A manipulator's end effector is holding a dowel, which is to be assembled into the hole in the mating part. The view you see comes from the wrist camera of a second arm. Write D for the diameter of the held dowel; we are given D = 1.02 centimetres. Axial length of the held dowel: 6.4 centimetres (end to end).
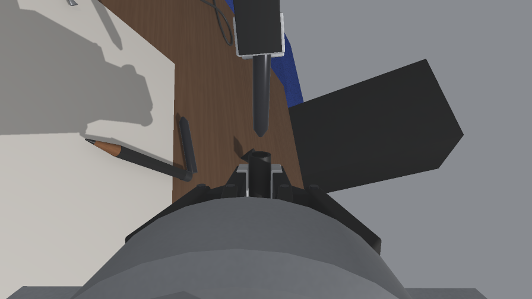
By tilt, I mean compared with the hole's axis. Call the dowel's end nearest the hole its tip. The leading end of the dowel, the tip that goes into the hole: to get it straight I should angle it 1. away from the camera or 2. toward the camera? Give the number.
2
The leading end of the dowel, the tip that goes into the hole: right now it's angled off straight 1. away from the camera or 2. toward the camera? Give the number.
1
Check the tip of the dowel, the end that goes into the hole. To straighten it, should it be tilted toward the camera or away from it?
Toward the camera
